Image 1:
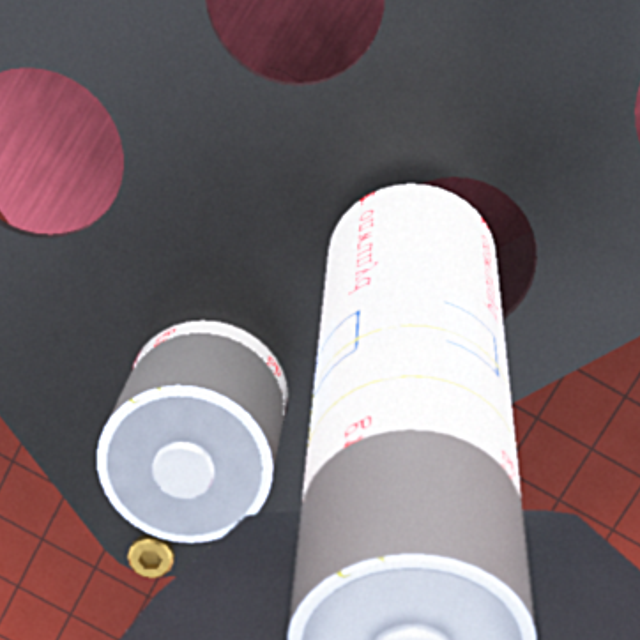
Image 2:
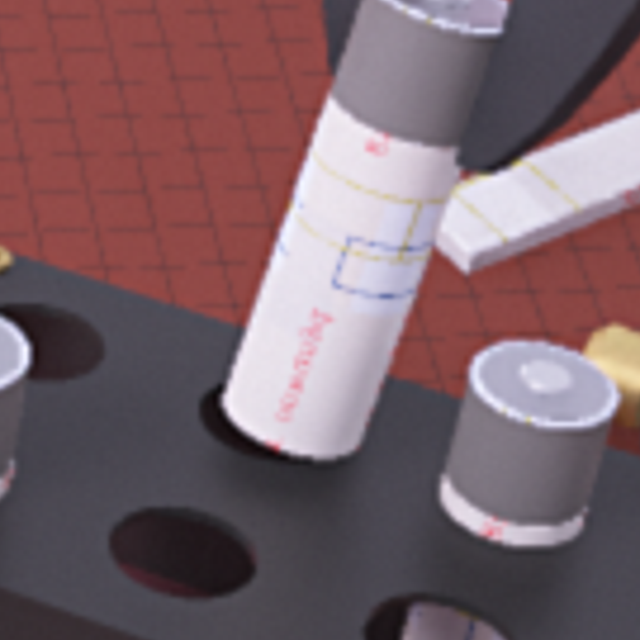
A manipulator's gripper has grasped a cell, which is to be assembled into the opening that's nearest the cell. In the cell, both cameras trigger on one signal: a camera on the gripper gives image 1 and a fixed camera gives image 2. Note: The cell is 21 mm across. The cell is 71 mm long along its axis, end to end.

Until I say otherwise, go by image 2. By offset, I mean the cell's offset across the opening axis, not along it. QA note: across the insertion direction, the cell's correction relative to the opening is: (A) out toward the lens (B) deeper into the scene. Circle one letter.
B
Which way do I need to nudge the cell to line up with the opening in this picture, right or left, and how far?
Left, 3.3 mm
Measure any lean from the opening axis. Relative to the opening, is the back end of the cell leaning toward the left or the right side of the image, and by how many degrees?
Toward the right side, 7 degrees
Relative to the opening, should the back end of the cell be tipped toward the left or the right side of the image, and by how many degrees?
Toward the left side, 7 degrees
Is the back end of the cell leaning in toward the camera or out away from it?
away
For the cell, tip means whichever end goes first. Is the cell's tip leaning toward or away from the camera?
It's leaning toward the camera.
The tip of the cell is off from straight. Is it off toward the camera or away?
toward
